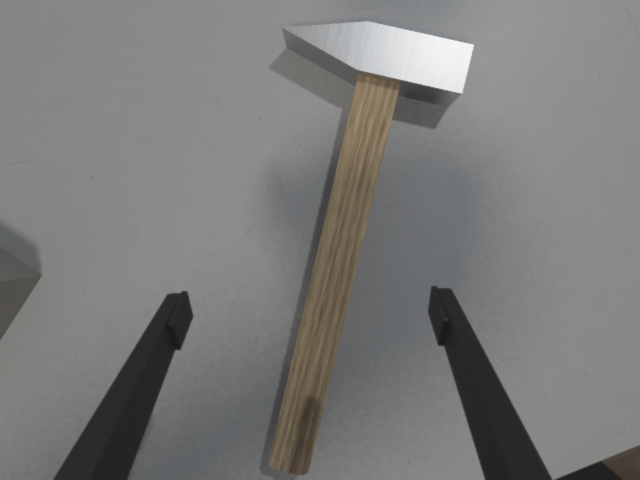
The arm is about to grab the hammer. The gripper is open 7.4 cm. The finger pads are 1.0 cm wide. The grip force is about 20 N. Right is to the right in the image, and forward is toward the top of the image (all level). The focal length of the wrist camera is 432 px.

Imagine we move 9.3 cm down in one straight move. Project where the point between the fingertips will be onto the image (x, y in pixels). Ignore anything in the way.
(317, 271)

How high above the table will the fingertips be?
3.0 cm

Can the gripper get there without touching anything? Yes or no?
Yes

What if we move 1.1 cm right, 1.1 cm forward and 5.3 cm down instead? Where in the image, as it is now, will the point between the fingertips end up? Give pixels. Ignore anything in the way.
(339, 256)

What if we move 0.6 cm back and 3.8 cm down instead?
(313, 300)
